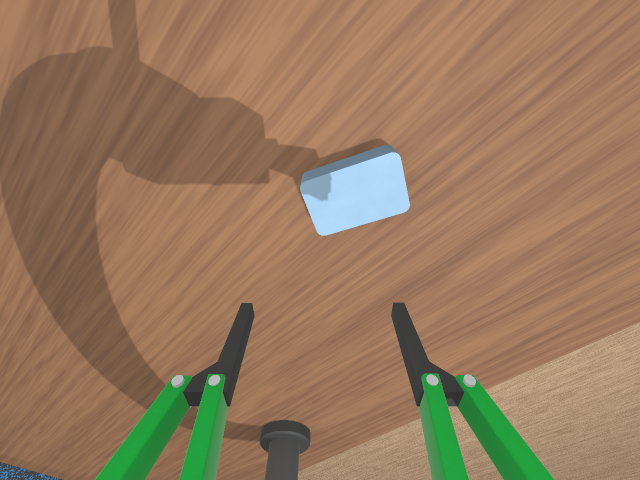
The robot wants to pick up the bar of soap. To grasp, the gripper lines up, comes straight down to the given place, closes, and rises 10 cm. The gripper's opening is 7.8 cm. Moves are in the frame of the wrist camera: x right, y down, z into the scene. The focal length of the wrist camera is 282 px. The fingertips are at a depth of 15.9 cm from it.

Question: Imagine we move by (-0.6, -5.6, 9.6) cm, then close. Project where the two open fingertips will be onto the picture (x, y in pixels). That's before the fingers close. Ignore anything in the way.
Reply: (271, 221) and (357, 221)

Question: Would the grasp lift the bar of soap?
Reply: No

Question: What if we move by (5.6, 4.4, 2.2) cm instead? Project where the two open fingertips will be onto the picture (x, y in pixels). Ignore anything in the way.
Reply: (348, 369) and (470, 369)

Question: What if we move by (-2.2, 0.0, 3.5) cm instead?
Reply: (232, 297) and (346, 296)
